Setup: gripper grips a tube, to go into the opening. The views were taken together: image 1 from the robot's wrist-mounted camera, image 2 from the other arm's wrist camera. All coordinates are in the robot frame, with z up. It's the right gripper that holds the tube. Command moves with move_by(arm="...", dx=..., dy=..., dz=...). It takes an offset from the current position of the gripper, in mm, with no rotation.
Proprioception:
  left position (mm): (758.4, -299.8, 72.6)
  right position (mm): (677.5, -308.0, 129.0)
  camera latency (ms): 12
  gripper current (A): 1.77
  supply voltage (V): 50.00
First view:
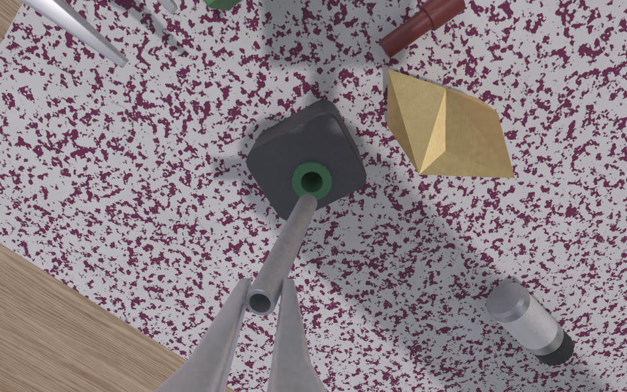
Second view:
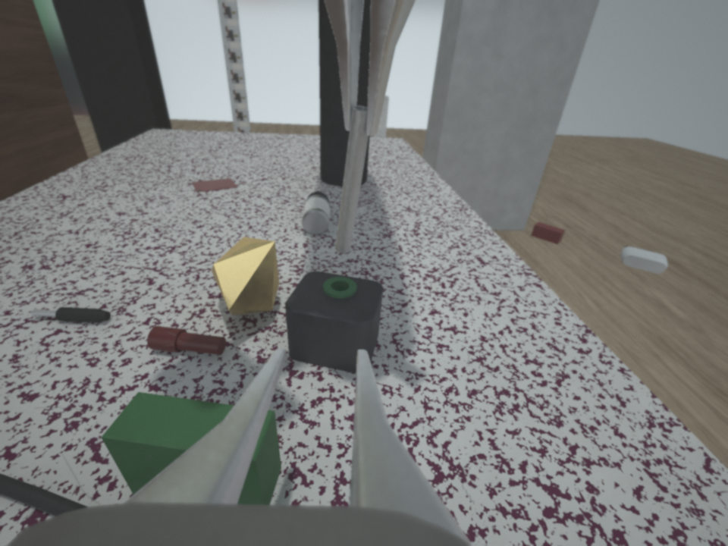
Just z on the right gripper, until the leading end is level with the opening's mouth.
move_by(arm="right", dx=0.0, dy=0.0, dz=-25.6)
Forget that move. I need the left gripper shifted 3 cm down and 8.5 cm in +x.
move_by(arm="left", dx=85.0, dy=0.0, dz=-30.0)
